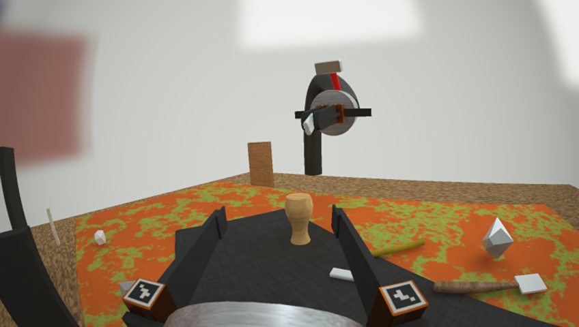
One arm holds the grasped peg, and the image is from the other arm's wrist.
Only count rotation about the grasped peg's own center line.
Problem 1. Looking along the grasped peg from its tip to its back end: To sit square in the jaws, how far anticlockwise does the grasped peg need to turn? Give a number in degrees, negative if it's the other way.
-13

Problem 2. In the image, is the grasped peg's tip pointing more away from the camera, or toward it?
toward

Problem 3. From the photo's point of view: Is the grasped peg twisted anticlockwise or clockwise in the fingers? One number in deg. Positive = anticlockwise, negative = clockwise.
13
